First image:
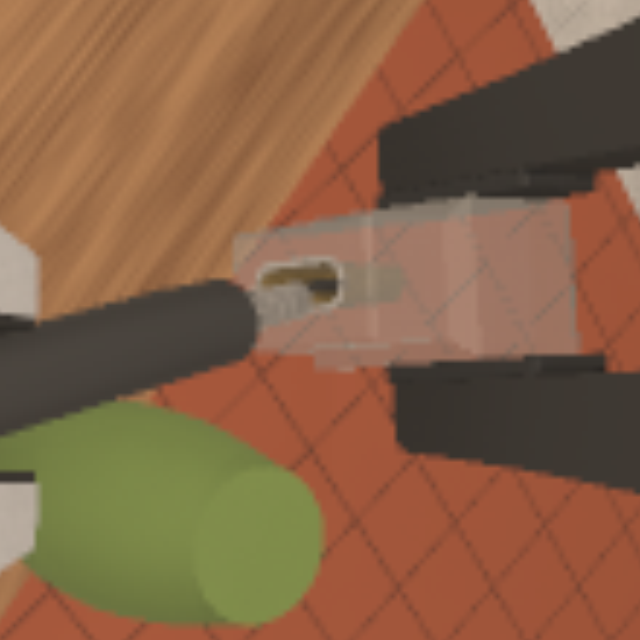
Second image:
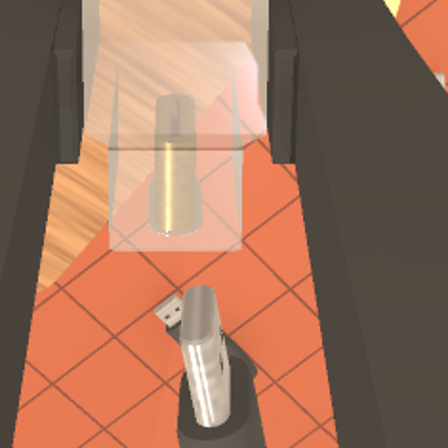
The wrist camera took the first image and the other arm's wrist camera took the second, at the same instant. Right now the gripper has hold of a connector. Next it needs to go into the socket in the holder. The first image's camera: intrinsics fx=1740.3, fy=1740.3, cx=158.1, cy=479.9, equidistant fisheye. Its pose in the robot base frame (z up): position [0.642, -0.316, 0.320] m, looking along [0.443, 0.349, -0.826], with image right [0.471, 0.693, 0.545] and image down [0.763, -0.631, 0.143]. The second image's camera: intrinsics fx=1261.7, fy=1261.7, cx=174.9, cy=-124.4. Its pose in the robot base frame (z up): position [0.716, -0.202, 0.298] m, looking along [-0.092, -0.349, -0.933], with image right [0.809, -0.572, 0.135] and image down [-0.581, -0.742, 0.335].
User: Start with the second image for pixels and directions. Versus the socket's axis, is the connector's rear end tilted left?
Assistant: No
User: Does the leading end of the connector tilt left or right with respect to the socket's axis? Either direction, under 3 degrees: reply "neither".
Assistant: Left
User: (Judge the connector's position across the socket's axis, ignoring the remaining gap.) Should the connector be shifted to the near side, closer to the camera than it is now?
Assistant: No
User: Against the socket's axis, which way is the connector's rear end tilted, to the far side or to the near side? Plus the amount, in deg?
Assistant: 3 degrees to the near side
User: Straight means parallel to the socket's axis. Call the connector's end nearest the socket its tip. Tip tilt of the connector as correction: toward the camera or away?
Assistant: As correction, the tip should be tilted 3° toward the camera.
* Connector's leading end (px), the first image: (271, 304)
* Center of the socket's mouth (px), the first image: (298, 286)
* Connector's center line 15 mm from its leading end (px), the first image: (116, 348)
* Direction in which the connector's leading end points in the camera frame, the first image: [0.72, -0.26, 0.65]
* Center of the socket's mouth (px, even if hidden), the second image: (175, 202)
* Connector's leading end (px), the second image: (196, 311)
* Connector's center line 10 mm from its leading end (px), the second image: (221, 430)
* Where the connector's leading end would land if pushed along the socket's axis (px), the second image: (197, 230)
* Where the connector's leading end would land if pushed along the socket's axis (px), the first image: (339, 303)
